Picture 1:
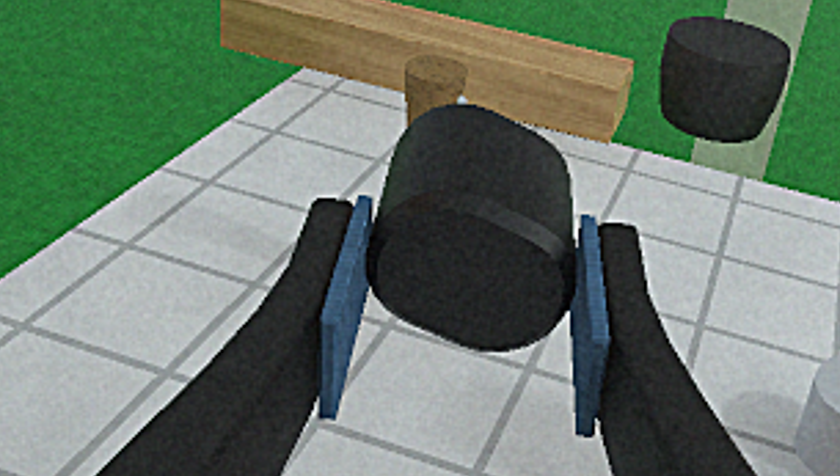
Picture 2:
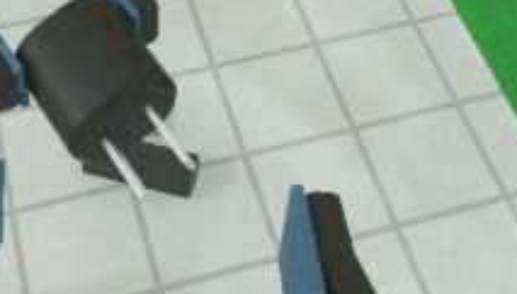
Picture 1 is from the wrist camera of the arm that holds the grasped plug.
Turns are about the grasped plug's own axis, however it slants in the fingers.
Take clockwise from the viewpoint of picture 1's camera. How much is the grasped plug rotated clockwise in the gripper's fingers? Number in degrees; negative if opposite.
24

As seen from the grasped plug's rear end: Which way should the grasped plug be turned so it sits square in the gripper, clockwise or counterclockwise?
Counterclockwise
